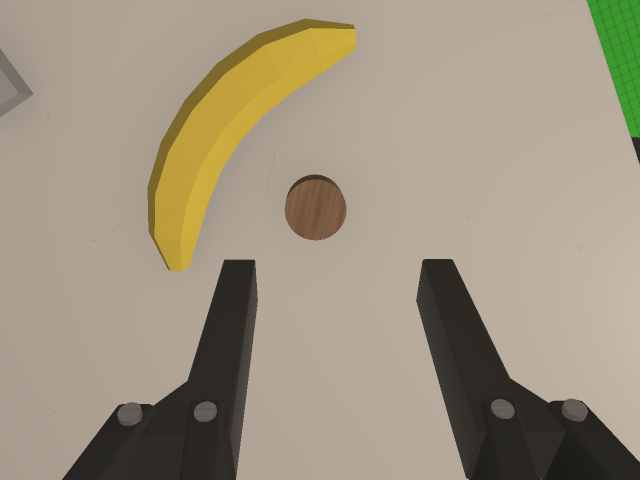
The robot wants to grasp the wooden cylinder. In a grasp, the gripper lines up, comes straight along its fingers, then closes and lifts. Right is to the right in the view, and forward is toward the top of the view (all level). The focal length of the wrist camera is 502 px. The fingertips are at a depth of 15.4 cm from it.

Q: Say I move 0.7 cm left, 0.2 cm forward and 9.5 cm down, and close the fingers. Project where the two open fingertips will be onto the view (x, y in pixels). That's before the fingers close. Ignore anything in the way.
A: (260, 215) and (362, 215)

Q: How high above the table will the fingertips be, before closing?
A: 1.0 cm

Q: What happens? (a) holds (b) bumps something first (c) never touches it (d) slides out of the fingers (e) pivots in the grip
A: a
